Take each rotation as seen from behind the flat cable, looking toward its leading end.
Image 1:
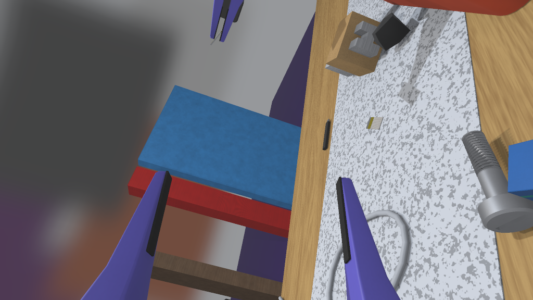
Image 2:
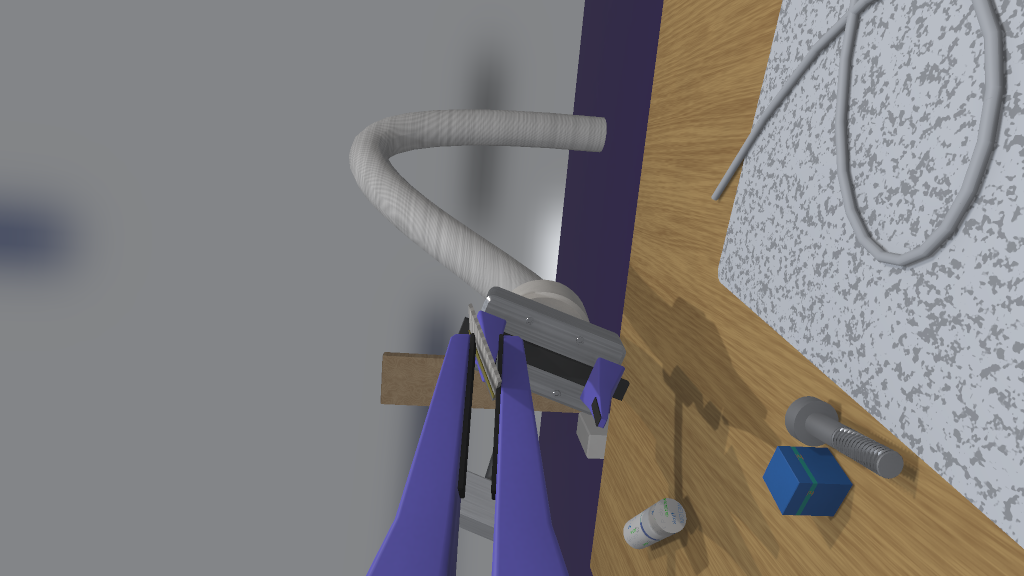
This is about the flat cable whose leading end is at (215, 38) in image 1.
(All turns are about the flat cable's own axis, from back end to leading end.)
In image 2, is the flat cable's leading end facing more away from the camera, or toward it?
away
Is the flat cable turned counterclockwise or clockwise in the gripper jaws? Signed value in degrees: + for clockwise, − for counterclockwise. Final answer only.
-24
